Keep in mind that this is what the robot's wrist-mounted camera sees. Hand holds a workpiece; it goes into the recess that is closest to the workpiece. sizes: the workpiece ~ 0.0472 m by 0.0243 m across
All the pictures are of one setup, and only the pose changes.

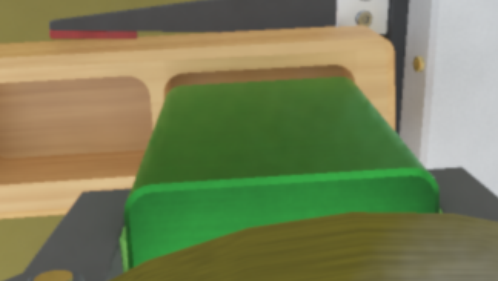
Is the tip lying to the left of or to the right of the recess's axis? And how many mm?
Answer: 0 mm
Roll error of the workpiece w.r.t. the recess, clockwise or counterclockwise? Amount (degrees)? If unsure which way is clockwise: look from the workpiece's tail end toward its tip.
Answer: 0°
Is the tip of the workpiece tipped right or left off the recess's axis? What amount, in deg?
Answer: 0°
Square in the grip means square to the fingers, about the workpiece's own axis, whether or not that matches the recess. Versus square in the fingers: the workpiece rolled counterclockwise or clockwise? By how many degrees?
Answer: 0°
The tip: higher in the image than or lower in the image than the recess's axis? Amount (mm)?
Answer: 0 mm
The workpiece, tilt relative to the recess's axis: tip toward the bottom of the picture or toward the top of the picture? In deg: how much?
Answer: 0°
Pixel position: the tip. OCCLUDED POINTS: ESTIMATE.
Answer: (264, 129)

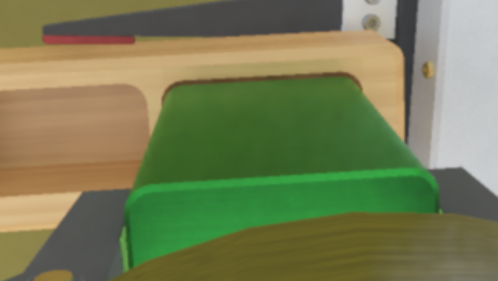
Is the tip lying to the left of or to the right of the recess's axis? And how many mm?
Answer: 0 mm
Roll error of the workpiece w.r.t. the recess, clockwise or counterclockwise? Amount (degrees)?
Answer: 0°
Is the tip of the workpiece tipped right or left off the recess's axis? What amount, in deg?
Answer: 0°
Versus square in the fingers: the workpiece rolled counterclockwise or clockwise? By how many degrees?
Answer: 0°
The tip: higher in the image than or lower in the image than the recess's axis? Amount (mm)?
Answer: 0 mm
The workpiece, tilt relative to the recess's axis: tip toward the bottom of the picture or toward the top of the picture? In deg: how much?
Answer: 0°
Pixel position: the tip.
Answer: (264, 129)

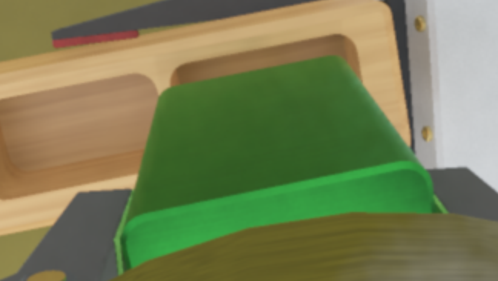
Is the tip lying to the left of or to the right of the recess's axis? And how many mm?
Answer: left, 3 mm
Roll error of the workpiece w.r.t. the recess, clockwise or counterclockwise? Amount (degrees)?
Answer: 0°
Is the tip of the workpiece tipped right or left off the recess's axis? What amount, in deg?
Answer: left, 1°
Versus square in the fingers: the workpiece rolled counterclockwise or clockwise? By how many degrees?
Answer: counterclockwise, 8°
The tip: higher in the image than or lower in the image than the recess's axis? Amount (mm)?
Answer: lower, 2 mm
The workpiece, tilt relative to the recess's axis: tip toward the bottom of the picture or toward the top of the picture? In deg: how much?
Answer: up, 3°
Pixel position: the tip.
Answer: (260, 117)

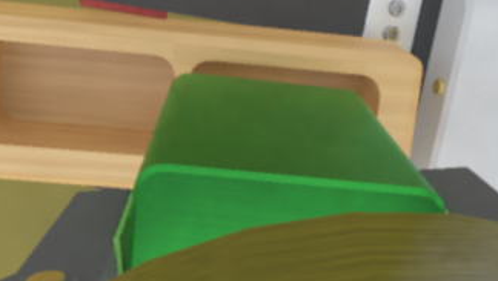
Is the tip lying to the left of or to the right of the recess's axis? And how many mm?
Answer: left, 5 mm
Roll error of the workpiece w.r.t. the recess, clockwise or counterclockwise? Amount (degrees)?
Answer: clockwise, 1°
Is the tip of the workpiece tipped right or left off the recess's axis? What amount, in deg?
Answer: 0°
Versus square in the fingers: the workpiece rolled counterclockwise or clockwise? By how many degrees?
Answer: clockwise, 9°
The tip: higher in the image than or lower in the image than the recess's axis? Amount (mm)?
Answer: 0 mm
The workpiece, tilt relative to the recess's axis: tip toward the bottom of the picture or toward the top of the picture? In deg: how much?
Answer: 0°
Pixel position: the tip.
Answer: (264, 129)

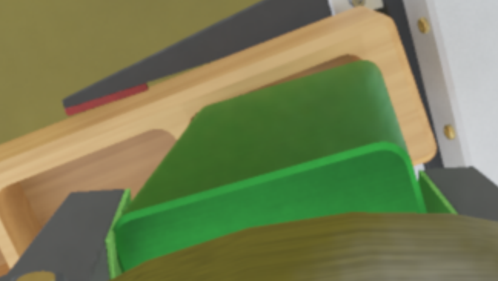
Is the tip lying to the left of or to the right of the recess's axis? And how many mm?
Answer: right, 1 mm
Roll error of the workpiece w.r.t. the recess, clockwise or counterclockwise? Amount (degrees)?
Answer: clockwise, 3°
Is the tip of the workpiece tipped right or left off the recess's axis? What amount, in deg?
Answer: right, 9°
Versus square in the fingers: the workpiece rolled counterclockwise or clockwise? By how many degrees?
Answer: counterclockwise, 15°
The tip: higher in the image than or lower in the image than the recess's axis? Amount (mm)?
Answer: higher, 3 mm
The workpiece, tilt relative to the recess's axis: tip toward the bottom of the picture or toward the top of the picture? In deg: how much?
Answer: up, 1°
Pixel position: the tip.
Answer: (297, 128)

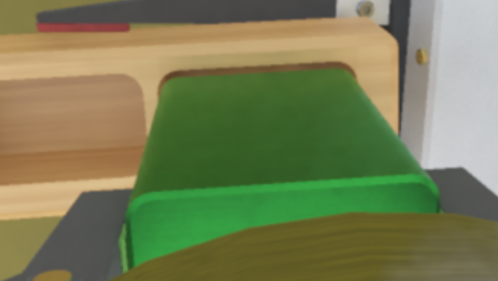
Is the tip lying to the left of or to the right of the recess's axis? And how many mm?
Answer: 0 mm
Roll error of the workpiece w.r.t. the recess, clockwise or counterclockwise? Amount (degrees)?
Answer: 0°
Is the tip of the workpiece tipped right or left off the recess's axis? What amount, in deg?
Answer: 0°
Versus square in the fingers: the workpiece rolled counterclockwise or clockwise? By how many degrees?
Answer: 0°
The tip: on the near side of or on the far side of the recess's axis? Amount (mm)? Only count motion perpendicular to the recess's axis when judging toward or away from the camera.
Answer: 0 mm
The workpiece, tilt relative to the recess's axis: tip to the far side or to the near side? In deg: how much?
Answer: 0°
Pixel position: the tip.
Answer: (260, 120)

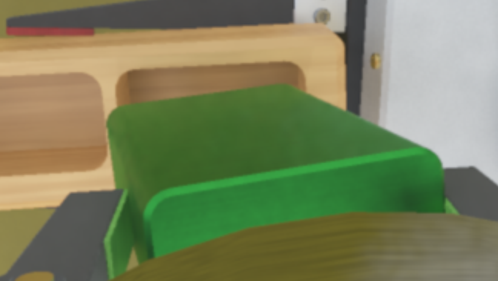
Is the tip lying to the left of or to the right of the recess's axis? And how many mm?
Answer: left, 1 mm
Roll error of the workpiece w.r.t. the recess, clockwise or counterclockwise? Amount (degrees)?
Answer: counterclockwise, 3°
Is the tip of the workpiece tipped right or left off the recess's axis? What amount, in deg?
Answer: left, 12°
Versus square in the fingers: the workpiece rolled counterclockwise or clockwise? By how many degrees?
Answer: counterclockwise, 3°
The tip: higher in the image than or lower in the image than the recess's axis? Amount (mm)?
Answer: lower, 3 mm
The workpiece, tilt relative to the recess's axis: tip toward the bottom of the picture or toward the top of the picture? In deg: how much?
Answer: down, 3°
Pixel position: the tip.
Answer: (209, 142)

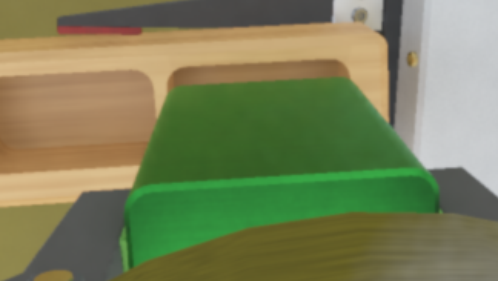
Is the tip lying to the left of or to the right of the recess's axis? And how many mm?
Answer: 0 mm
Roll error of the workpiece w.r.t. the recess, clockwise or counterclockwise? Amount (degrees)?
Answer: 0°
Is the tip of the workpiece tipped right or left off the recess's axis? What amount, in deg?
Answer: 0°
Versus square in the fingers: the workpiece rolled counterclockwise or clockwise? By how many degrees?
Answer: 0°
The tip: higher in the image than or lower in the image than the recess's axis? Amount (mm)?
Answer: 0 mm
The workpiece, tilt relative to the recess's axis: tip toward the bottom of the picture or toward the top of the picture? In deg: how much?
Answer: 0°
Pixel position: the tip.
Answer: (264, 129)
